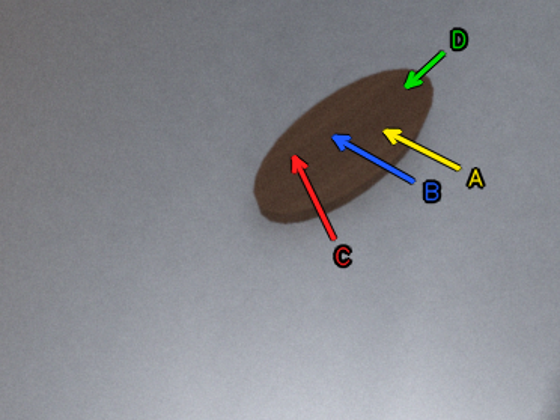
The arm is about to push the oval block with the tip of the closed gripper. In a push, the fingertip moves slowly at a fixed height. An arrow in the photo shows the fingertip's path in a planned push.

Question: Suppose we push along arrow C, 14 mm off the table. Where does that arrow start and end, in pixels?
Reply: From [333, 238] to [294, 158]

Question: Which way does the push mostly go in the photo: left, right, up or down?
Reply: up

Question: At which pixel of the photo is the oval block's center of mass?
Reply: [342, 148]

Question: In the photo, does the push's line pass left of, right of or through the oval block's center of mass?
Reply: Left of it

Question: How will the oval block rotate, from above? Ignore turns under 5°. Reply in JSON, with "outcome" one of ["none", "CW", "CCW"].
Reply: {"outcome": "CW"}
